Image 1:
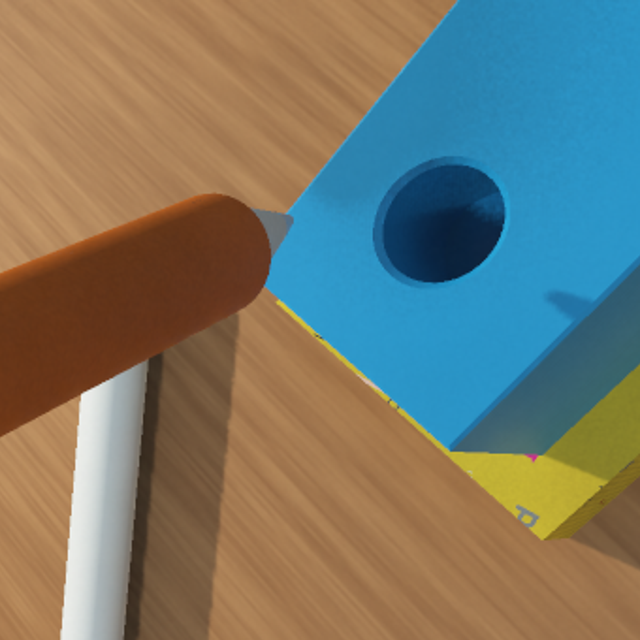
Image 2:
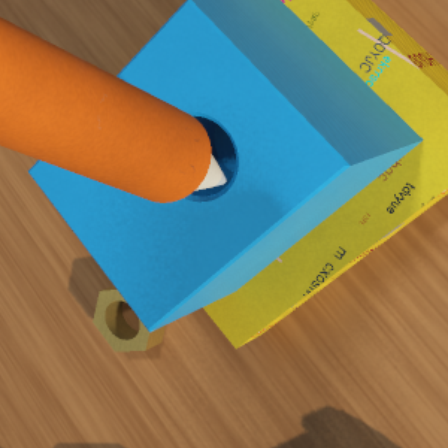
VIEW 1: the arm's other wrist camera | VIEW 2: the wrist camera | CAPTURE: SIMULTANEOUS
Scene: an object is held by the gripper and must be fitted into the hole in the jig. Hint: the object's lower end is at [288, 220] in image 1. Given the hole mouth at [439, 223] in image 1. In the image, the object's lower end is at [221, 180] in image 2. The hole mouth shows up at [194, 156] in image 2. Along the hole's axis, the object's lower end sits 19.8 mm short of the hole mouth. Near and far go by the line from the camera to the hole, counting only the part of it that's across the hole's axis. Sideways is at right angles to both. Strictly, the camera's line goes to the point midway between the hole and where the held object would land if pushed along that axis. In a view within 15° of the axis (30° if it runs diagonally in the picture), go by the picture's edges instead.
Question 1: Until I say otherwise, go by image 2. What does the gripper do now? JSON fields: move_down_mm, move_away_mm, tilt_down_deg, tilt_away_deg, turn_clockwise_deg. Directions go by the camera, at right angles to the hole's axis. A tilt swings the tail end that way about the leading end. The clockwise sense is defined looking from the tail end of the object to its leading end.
{"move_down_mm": -6.7, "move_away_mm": 15.0, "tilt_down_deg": 18, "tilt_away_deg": 8, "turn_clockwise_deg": 0}
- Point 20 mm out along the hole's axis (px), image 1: [389, 205]
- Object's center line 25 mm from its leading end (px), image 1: [215, 254]
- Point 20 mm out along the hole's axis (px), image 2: [151, 168]
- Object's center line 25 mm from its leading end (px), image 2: [167, 156]
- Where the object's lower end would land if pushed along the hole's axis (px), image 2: [262, 167]
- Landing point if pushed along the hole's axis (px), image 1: [340, 236]
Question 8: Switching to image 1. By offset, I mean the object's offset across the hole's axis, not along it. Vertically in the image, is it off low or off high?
Low
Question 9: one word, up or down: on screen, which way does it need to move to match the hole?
up
